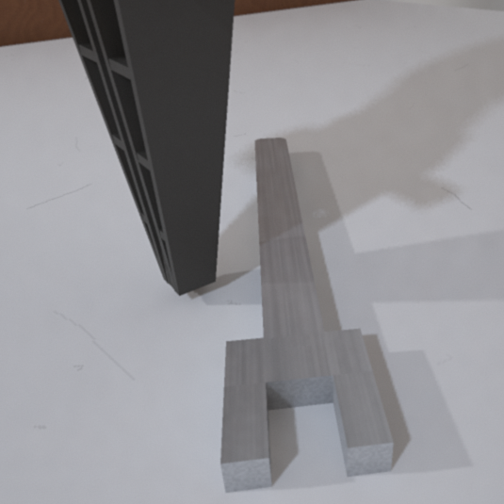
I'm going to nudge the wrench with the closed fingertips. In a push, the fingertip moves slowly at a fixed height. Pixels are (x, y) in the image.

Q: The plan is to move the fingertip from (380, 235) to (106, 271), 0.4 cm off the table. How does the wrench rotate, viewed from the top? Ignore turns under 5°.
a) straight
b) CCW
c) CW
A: b
